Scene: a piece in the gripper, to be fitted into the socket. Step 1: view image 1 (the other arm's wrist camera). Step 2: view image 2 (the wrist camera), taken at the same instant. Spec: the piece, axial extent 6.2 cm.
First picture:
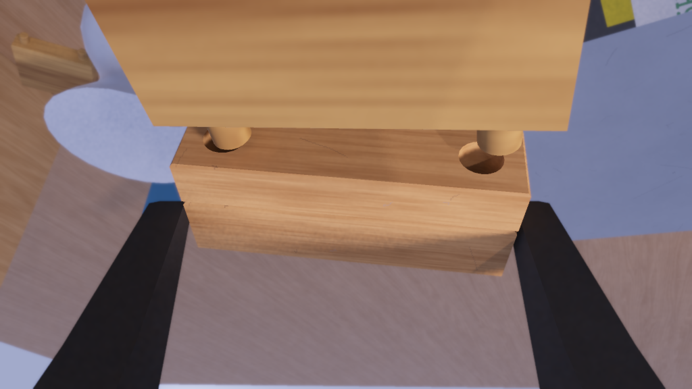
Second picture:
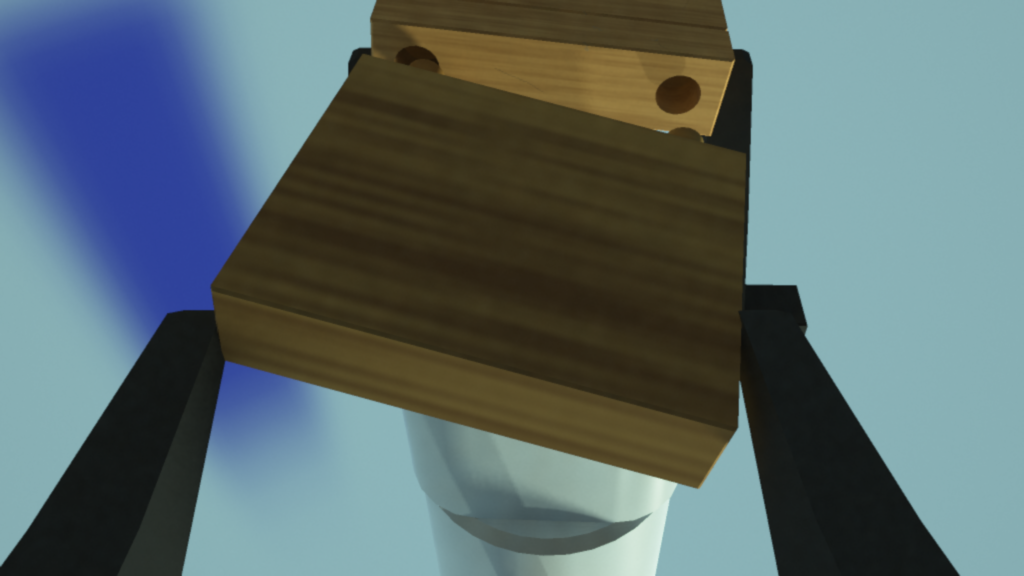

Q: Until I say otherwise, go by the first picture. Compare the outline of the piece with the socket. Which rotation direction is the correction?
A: Counterclockwise
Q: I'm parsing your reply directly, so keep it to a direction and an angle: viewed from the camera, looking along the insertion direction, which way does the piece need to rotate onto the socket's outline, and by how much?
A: counterclockwise 4°
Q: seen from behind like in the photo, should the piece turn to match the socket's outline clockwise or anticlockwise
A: anticlockwise
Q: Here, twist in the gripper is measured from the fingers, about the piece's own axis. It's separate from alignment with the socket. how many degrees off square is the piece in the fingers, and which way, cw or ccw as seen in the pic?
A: 8° cw
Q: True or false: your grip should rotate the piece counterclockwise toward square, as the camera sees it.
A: True
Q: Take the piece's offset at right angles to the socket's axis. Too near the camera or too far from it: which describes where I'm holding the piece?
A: Too near the camera.
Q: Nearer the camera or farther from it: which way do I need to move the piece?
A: Farther from it.
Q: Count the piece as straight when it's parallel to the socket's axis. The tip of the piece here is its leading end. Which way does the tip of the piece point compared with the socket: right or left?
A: Right
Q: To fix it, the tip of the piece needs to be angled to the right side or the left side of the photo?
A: It needs to be angled to the left side.
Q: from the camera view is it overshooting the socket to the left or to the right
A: to the right
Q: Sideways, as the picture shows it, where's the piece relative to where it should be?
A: Too far right
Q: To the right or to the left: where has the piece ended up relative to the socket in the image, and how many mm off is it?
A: To the right, 1.3 mm
